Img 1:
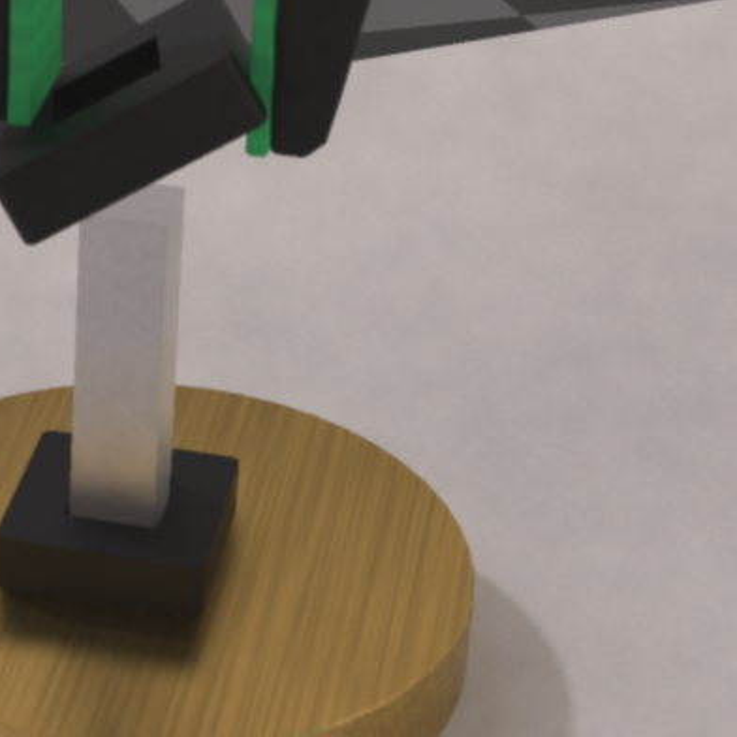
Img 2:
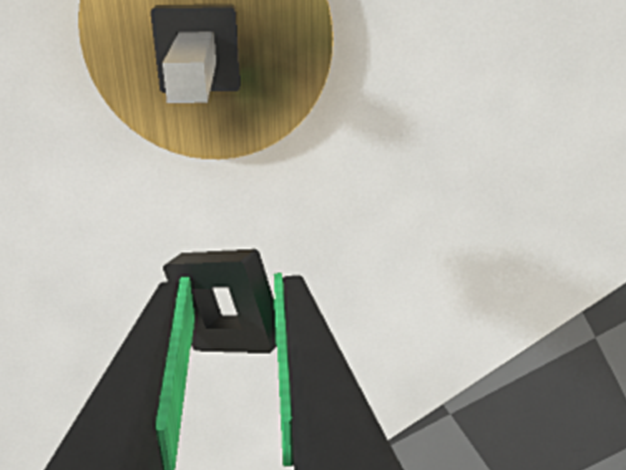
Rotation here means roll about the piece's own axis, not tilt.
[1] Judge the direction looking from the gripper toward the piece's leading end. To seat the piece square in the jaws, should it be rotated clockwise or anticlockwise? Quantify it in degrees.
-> 15.6° clockwise
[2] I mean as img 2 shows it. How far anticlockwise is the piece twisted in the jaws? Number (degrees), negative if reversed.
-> 15.6
